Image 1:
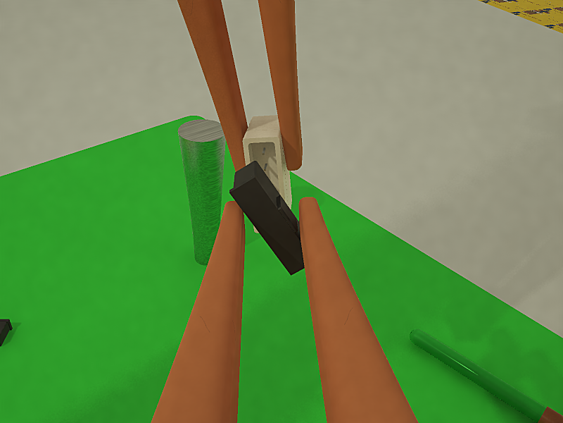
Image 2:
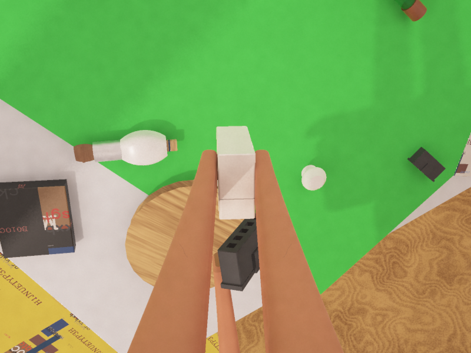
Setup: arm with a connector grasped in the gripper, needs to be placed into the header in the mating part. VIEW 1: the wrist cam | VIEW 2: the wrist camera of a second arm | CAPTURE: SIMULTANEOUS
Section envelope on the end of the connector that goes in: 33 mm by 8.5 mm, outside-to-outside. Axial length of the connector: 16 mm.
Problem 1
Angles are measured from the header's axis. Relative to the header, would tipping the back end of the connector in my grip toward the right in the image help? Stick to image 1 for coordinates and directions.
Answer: No

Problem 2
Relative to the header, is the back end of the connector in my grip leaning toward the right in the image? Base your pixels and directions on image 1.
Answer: Yes

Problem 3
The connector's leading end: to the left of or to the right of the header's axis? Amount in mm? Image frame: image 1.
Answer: 3.5 mm right

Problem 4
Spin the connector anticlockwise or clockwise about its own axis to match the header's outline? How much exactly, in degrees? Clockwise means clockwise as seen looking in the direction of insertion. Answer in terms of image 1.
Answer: 27° clockwise

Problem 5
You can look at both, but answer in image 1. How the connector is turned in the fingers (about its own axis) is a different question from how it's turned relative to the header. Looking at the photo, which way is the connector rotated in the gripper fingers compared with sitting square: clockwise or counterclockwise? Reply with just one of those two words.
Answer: counterclockwise

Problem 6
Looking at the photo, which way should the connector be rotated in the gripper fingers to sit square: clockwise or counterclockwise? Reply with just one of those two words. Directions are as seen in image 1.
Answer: clockwise

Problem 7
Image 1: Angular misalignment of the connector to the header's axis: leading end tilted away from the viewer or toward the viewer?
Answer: Away

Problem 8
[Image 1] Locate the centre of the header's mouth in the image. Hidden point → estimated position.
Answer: (266, 187)

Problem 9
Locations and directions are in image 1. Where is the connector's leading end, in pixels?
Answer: (272, 205)

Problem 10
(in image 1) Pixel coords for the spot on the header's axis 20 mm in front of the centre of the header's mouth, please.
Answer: (259, 214)

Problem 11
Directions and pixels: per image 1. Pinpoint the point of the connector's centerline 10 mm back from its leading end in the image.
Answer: (273, 219)

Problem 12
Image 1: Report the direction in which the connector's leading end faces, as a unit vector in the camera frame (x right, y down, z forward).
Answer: [-0.04, -0.45, 0.89]

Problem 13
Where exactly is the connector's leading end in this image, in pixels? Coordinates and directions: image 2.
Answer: (243, 230)

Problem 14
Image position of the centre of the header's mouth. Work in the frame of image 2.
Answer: (234, 197)

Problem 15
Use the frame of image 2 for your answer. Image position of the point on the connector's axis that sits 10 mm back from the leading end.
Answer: (246, 252)

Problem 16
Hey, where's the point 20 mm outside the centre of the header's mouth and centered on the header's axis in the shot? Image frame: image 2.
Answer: (234, 243)

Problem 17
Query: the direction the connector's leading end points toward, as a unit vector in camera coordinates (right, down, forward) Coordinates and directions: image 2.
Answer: [-0.13, -0.93, -0.34]

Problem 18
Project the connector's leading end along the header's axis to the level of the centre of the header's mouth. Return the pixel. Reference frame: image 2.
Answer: (243, 197)

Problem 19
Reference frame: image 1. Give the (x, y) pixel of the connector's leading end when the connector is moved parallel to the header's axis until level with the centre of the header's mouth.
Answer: (276, 186)
